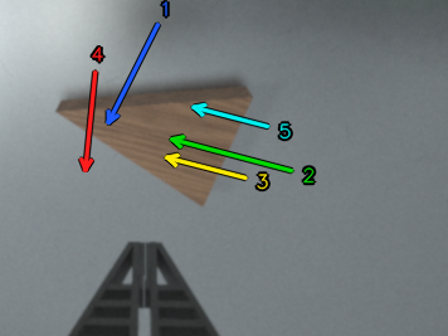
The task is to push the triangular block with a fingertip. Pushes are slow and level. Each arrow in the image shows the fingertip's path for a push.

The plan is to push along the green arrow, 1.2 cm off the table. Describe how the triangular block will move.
It slides along with almost no turn.
